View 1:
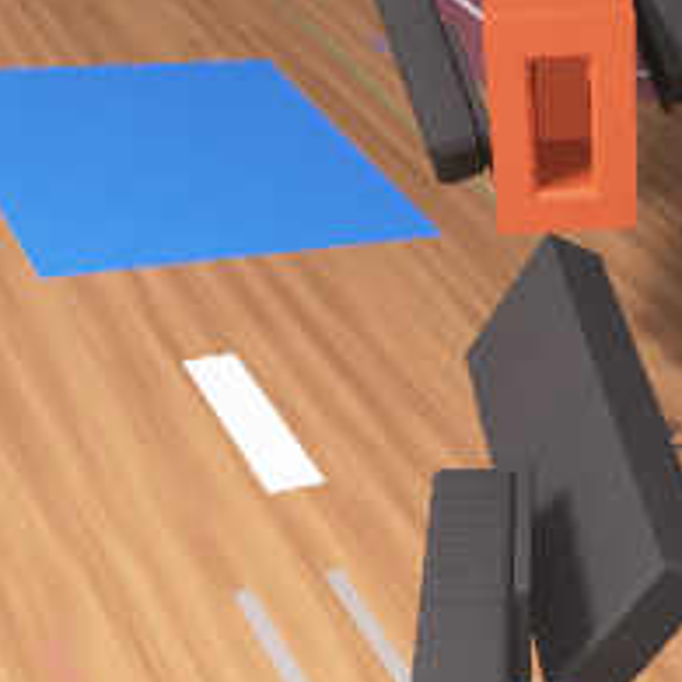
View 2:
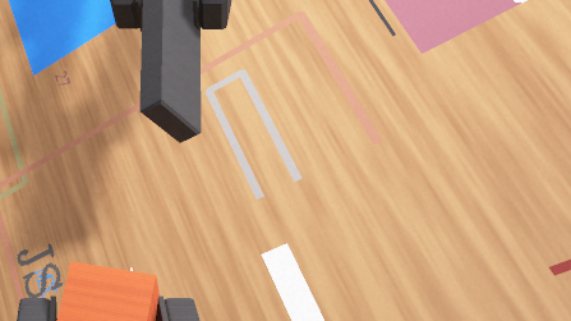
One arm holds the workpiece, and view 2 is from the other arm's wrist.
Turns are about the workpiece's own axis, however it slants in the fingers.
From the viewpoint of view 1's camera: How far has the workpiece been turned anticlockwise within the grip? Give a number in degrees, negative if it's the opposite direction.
-32

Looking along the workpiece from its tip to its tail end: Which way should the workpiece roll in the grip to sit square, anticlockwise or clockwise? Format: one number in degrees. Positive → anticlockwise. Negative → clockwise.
-32
